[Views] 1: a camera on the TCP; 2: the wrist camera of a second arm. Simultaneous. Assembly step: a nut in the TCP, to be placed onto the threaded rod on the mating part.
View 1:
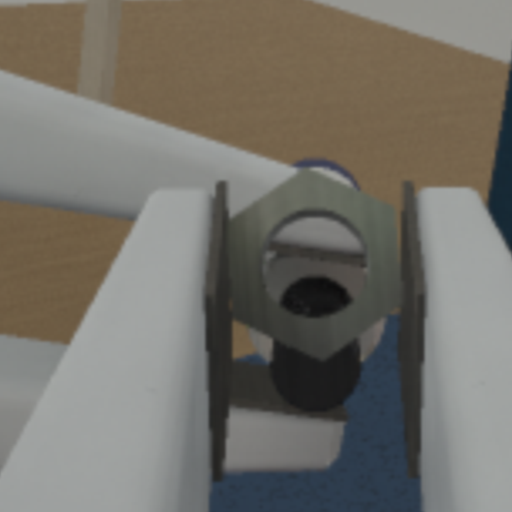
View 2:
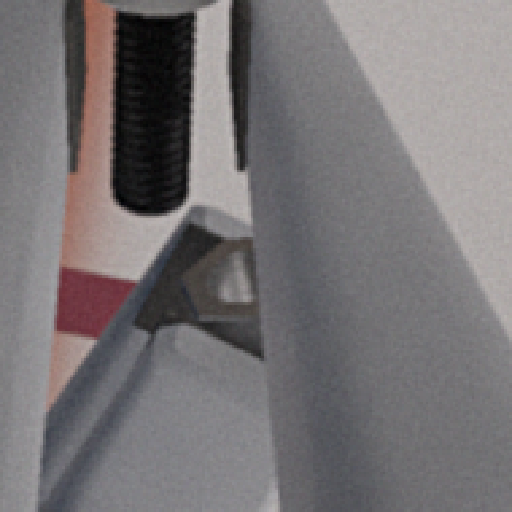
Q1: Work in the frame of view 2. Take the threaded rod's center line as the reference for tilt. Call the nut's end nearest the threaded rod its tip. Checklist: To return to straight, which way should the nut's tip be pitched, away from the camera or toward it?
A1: The tip should be pitched 1.9° toward the camera.
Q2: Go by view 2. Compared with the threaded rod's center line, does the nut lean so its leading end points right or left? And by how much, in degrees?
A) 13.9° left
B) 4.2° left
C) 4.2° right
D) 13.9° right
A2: A
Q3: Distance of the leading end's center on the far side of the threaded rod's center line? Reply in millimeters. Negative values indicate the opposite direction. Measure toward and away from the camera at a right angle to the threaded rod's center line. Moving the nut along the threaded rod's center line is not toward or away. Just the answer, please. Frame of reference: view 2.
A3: -1.3
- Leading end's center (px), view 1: (314, 268)
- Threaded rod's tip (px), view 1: (315, 368)
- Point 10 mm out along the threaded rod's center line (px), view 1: (316, 400)
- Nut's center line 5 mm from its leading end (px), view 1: (314, 264)
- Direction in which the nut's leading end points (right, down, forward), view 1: [-0.05, 0.16, 0.99]
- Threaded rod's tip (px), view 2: (149, 194)
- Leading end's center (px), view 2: (247, 274)
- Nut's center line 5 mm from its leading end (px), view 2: (256, 316)
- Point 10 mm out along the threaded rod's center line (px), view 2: (147, 278)
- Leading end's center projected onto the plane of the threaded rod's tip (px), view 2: (251, 207)
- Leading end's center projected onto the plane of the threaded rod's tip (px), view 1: (314, 251)
